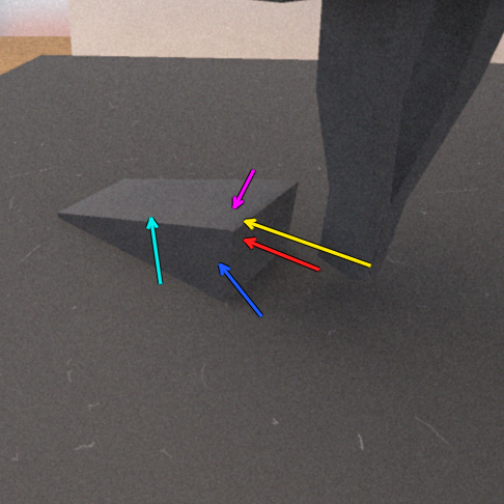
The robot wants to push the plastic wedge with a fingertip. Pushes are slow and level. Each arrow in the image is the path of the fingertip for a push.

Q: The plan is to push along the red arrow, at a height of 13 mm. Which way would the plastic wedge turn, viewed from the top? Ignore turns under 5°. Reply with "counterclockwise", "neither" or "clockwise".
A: neither
